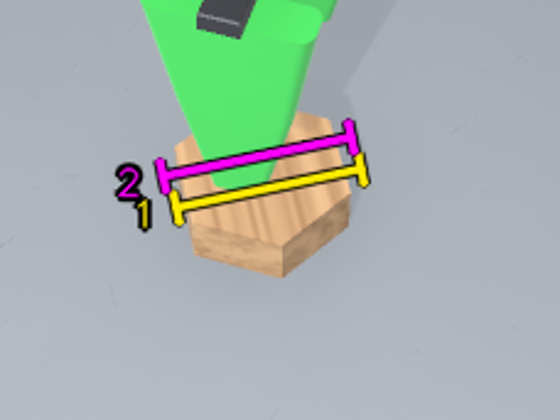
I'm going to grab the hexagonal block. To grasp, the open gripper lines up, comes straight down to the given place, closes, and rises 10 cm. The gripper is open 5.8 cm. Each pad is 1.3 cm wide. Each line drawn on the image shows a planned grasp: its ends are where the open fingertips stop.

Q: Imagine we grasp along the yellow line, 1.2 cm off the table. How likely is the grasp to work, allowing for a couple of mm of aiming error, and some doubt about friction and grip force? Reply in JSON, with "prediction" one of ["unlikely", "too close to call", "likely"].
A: {"prediction": "likely"}
